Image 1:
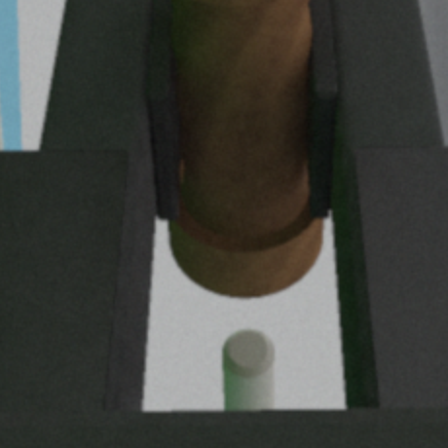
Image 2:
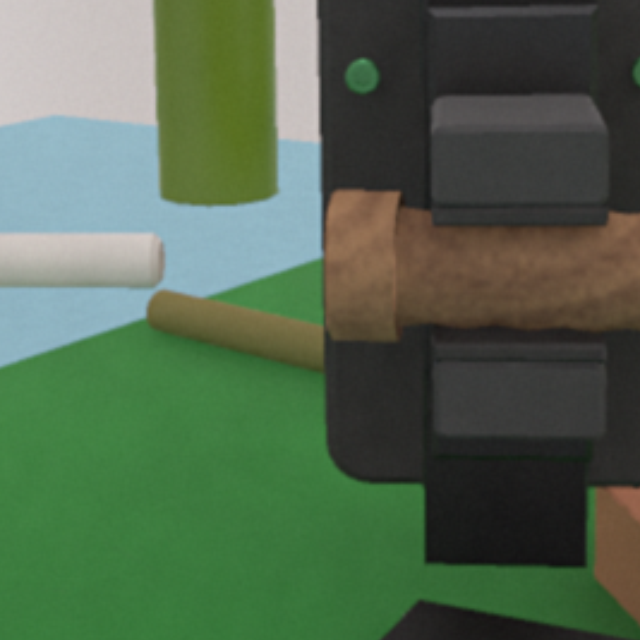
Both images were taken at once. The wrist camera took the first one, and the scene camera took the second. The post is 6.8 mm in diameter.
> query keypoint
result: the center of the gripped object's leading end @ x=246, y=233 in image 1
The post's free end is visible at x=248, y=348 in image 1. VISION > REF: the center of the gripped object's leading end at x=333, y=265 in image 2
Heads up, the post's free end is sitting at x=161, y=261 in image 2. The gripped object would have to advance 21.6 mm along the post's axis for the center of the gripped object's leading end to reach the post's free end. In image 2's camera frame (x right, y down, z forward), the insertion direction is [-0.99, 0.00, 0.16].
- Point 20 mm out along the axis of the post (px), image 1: x=246, y=253
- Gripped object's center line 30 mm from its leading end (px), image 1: x=241, y=41
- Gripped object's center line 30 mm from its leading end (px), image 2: x=584, y=270
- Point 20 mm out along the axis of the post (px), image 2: x=321, y=262
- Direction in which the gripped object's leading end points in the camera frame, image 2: [-0.98, -0.01, 0.21]
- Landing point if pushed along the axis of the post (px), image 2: x=159, y=264
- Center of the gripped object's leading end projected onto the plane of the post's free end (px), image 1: x=248, y=337
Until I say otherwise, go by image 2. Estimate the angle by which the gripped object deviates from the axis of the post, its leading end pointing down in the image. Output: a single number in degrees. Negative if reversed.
-0.9
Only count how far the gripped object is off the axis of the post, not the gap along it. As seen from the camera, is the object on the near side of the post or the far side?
near
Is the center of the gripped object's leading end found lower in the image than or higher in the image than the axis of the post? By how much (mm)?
Lower, 0.4 mm
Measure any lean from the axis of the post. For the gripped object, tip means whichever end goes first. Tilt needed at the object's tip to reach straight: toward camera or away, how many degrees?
Toward, 2.7°
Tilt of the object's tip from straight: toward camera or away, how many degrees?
Away, 2.7°
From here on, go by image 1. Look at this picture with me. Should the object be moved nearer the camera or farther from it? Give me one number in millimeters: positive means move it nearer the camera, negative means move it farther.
+1.5 mm
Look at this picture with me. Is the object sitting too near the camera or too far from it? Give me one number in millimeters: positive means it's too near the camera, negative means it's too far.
-1.5 mm
